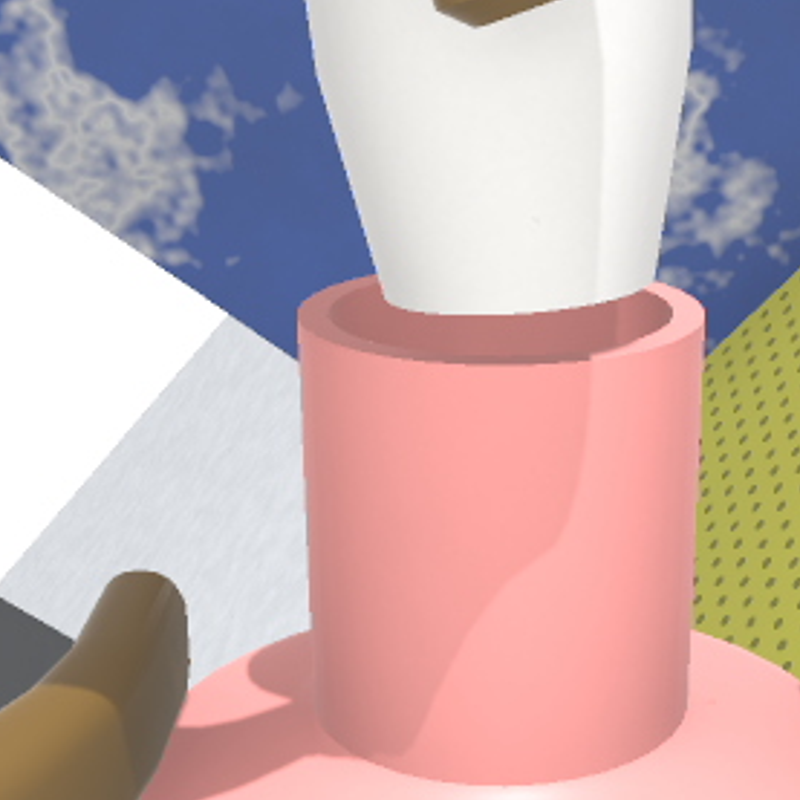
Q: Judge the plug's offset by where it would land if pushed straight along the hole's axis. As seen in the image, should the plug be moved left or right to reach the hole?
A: Left

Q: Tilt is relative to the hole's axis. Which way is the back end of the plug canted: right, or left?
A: It's canted left.

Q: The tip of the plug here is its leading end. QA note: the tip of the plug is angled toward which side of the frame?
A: Right

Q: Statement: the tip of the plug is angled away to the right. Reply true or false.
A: true

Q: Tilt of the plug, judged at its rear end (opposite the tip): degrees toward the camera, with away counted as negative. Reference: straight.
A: -2°

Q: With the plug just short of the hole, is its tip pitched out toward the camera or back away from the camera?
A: Out toward the camera

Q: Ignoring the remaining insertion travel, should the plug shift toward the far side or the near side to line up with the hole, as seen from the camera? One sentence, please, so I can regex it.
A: It should shift toward the far side.

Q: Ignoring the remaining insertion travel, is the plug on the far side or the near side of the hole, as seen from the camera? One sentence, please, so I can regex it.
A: It is on the near side.
